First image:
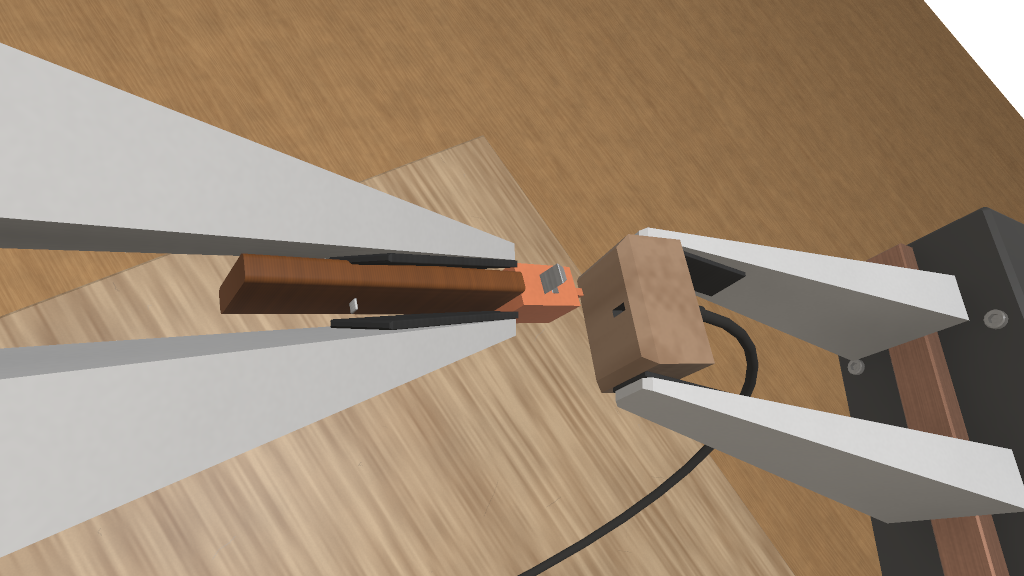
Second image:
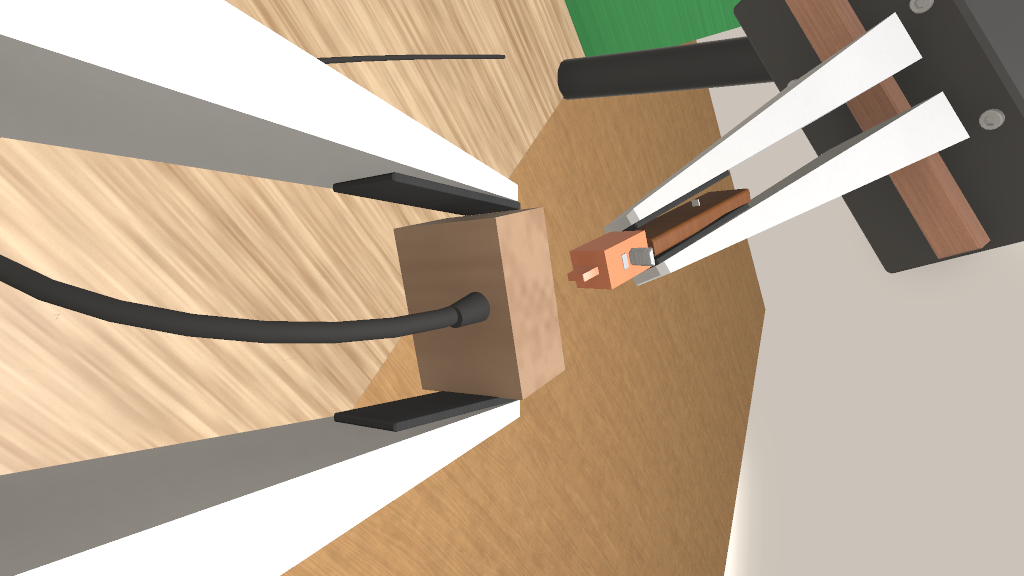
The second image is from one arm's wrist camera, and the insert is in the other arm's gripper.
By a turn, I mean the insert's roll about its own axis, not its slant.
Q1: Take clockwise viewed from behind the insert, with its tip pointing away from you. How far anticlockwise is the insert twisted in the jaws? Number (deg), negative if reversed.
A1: 22

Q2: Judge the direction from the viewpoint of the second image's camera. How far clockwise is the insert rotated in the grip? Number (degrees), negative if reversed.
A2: 22

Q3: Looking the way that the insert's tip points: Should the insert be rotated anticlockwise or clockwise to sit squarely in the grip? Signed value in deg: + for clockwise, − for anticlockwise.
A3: 22

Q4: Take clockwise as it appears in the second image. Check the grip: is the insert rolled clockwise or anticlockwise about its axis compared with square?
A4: clockwise
